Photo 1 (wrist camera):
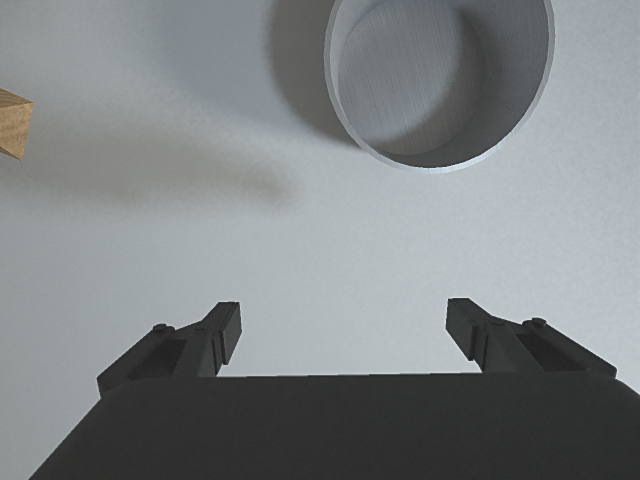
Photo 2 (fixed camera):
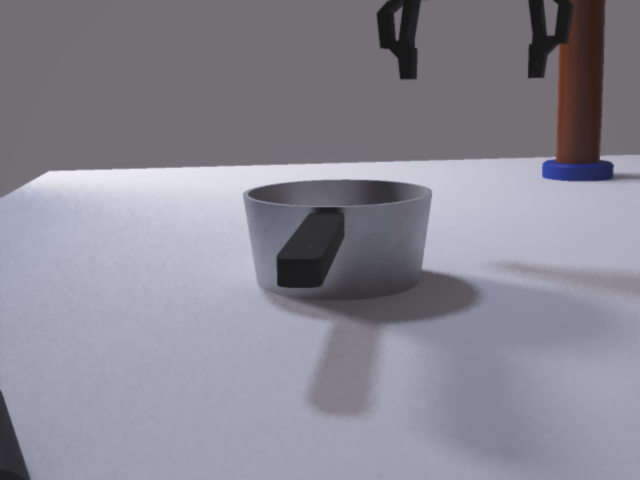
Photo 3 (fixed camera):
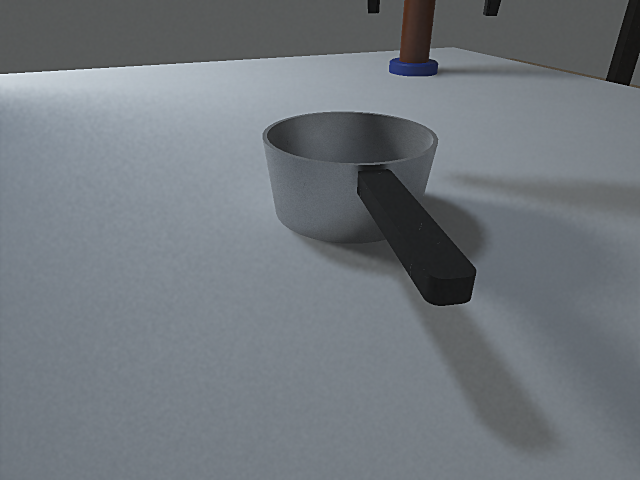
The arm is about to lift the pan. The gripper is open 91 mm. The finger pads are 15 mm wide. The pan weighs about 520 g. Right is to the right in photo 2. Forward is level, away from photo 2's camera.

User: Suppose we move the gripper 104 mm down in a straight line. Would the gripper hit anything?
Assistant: No
